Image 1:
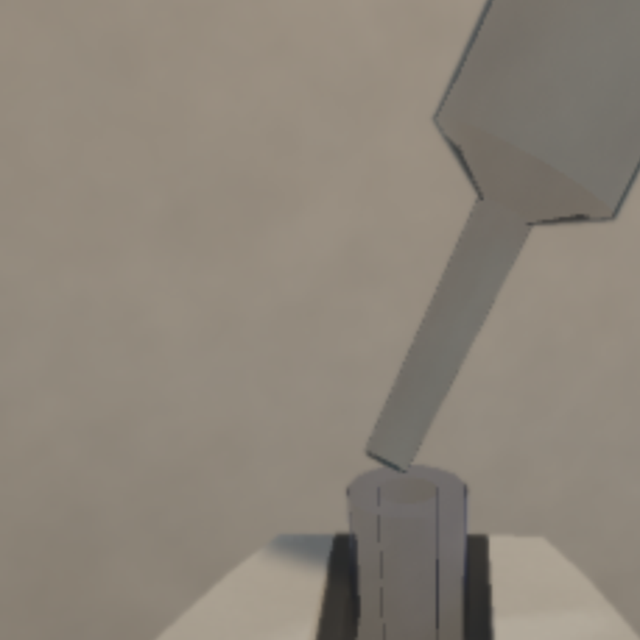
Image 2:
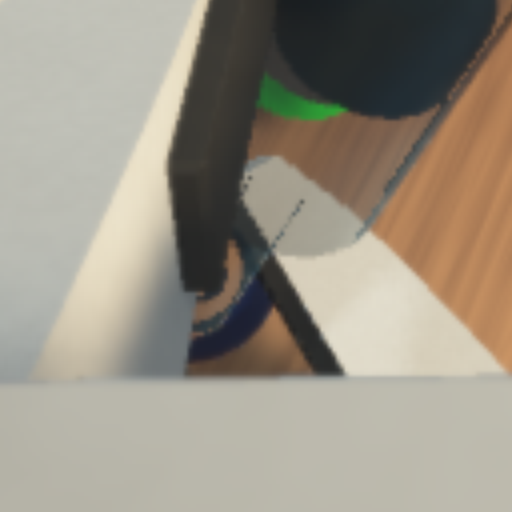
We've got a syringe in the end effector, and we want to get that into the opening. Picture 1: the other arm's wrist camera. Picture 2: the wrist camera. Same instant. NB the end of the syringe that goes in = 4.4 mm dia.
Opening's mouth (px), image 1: [407, 490]
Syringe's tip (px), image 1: [385, 462]
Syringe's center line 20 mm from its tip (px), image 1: [506, 210]
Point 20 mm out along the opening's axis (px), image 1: [401, 228]
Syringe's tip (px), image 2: [201, 314]
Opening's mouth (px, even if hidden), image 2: [199, 274]
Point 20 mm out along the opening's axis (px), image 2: [208, 277]
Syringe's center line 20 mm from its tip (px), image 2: [276, 188]
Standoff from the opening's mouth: 3.7 mm
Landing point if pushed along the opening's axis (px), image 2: [200, 313]
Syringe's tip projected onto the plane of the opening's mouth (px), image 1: [386, 506]
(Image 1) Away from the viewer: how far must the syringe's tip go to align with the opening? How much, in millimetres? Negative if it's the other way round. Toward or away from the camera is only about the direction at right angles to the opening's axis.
2.8
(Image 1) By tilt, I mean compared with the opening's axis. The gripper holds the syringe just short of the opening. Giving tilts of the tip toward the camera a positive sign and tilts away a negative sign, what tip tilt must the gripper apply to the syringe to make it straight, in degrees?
-18°
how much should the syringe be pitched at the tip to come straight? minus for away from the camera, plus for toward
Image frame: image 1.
-18°
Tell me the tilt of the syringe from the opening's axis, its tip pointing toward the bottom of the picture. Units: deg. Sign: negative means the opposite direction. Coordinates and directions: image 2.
29
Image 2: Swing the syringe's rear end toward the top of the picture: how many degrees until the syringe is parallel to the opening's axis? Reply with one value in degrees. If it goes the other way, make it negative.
-29
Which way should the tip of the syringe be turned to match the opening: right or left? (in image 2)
Right
